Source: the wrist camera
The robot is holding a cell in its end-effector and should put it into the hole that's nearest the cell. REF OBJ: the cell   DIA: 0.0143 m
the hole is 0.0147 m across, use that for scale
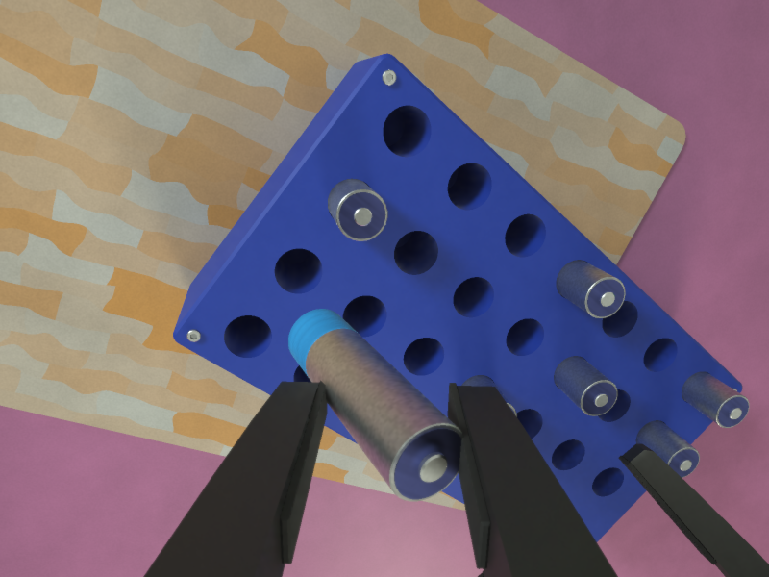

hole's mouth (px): (298, 271)
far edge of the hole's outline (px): (303, 293)
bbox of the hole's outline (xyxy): [274, 248, 322, 293]
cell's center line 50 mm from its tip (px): (430, 464)
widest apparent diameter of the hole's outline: 48 px
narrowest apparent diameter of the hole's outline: 45 px
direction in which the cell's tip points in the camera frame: [-0.46, -0.33, 0.82]
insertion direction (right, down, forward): [-0.21, -0.34, 0.92]
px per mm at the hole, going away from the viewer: 3.1
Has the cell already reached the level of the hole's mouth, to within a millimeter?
no
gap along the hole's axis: 45.0 mm
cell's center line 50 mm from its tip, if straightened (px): (350, 477)
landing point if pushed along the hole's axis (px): (302, 275)
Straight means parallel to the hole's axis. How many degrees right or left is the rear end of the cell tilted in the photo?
15° right.
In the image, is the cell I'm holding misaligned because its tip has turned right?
No
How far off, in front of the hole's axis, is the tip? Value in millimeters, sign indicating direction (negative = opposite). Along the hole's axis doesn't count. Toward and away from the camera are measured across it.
-1.6
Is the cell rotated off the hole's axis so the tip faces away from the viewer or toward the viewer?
toward
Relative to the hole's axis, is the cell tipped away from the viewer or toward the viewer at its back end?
away
